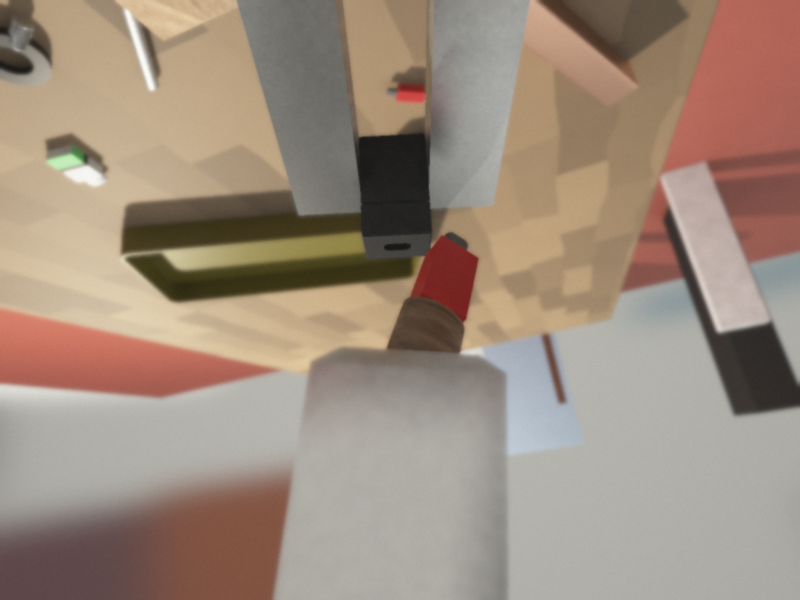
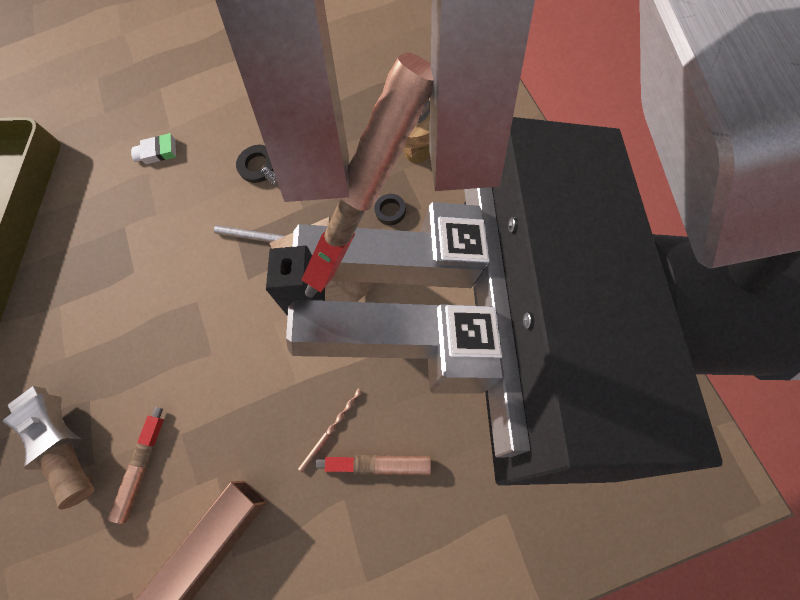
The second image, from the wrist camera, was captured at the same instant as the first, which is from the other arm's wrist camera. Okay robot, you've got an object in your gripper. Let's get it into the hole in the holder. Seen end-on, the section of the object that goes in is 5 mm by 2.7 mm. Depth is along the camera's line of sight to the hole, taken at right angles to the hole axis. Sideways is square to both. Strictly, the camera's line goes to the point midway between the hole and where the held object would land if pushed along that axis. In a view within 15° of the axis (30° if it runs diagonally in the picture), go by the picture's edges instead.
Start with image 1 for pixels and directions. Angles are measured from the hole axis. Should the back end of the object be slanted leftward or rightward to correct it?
It should be slanted rightward.
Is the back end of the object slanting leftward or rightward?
It slants leftward.
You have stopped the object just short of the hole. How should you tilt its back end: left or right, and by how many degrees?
Right, 14°
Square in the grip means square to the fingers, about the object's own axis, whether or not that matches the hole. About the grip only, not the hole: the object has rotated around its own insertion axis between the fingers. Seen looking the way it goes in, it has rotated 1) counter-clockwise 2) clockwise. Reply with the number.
2
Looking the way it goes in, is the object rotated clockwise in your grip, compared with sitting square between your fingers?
Yes
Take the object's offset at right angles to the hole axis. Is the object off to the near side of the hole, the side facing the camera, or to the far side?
near
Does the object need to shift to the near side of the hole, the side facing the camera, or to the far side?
far
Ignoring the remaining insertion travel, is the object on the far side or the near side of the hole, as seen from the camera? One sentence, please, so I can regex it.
It is on the near side.
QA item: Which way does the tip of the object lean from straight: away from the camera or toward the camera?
The tip leans 34° away from the camera.
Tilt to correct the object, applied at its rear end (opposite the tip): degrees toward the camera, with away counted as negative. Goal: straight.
-34°
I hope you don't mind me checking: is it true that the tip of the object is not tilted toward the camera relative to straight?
Yes
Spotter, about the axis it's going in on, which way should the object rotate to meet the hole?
Counterclockwise
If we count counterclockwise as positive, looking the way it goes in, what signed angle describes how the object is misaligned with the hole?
-27°
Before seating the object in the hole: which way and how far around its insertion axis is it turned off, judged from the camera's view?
clockwise 27°
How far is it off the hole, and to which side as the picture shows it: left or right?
11.6 mm to the right
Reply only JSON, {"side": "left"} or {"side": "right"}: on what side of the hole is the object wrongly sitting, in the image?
{"side": "right"}
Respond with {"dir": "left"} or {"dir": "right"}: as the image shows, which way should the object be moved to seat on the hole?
{"dir": "left"}
